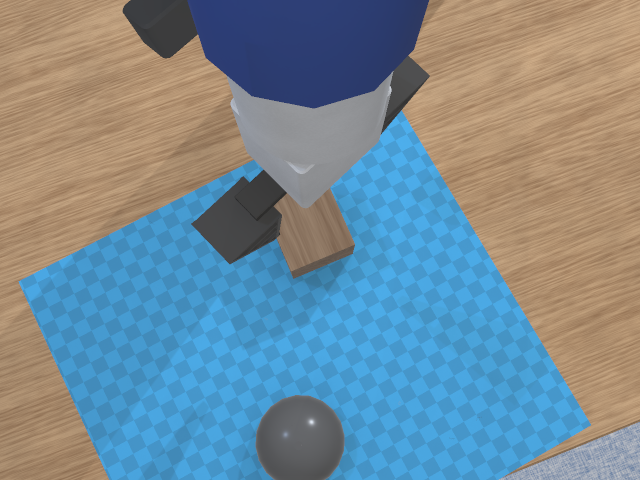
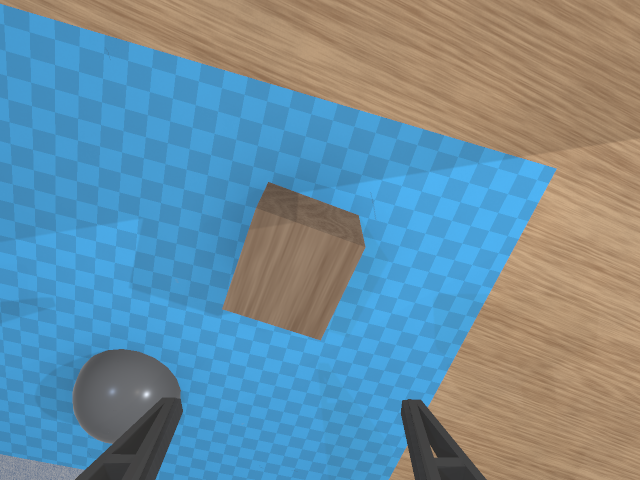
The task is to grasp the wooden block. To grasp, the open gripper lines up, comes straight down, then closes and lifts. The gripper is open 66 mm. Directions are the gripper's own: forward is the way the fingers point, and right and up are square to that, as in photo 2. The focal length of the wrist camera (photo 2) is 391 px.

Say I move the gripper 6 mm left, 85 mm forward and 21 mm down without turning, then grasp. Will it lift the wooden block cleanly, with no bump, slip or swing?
No
